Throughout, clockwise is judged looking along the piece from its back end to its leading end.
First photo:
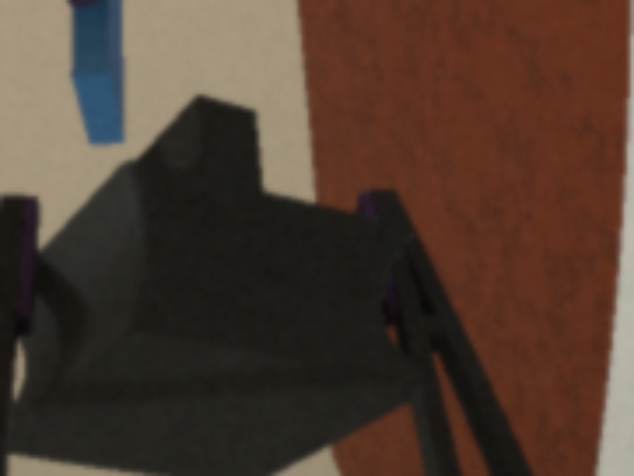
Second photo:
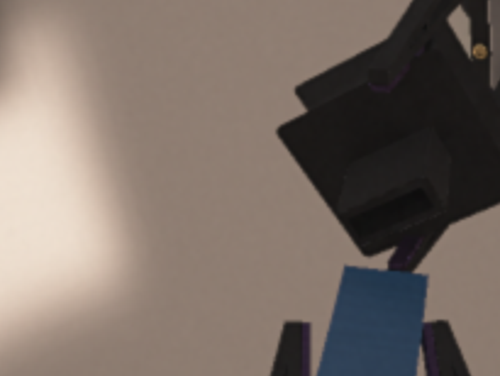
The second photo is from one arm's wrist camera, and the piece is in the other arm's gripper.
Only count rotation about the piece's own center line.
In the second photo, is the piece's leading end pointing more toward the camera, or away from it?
toward
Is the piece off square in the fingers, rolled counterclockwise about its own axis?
no
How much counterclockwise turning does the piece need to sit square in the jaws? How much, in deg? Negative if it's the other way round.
26
